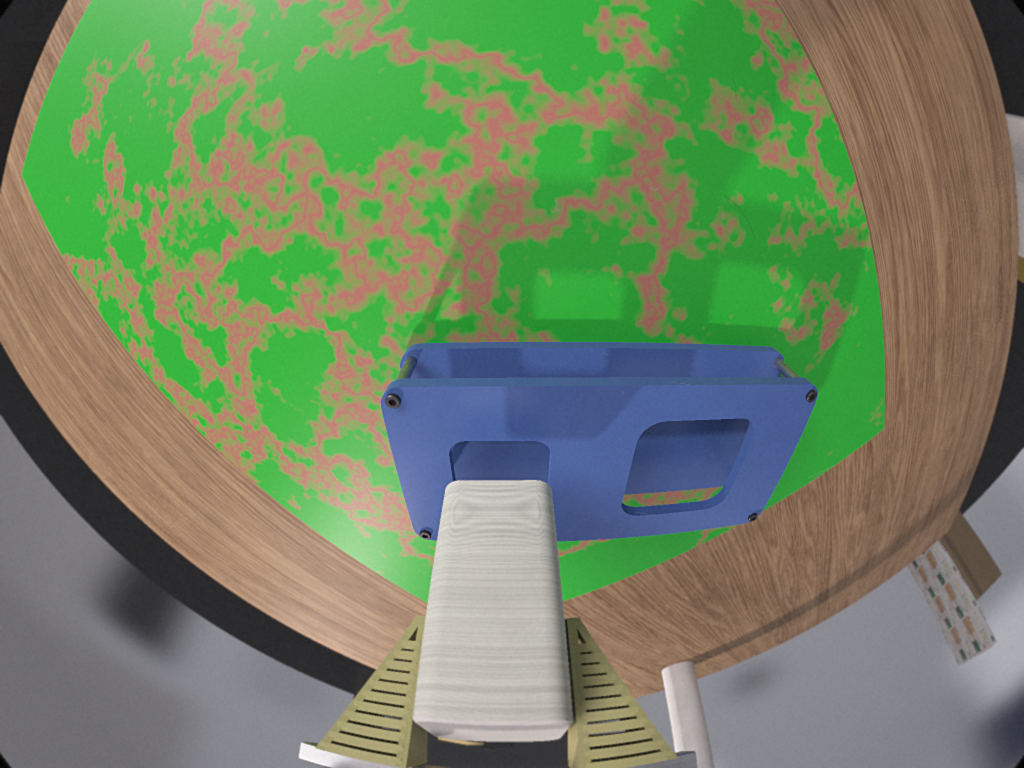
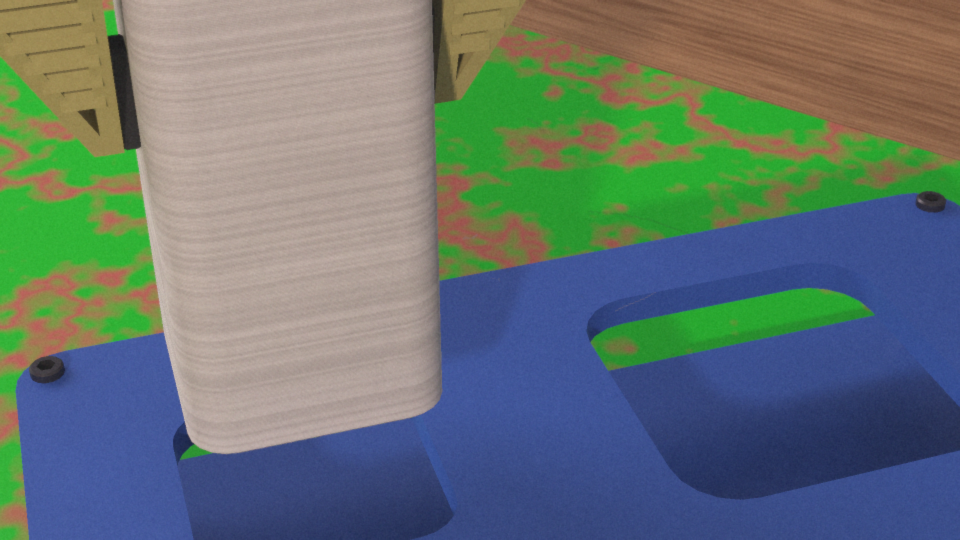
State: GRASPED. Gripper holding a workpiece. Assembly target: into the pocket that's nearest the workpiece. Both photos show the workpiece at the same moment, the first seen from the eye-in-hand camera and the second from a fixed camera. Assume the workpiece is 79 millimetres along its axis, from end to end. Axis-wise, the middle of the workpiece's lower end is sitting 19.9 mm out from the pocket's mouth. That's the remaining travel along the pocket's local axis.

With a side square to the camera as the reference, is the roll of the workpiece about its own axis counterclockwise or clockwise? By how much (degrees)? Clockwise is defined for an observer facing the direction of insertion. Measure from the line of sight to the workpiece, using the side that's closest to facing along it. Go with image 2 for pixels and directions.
9 deg counterclockwise
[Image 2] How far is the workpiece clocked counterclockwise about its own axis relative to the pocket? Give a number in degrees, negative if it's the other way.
0
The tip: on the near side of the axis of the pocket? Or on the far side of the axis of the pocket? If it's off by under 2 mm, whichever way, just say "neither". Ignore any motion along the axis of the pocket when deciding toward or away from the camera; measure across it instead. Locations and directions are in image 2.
neither
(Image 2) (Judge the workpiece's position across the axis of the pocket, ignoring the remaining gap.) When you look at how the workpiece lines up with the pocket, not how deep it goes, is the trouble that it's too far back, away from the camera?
Yes
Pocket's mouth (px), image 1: (500,478)
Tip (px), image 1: (499,513)
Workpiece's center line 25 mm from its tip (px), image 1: (498,571)
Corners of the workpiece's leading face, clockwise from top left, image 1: (446,480), (550,479), (545,540), (457,540)
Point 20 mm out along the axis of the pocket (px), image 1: (499,516)
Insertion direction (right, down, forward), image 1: [0.00, -0.52, 0.85]
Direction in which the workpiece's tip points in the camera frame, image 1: [0.00, -0.52, 0.85]
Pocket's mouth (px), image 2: (311,469)
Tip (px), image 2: (299,362)
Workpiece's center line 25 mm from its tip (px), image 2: (286,221)
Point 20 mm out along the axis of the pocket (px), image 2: (301,368)
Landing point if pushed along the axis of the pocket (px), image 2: (309,463)
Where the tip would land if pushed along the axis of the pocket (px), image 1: (501,475)
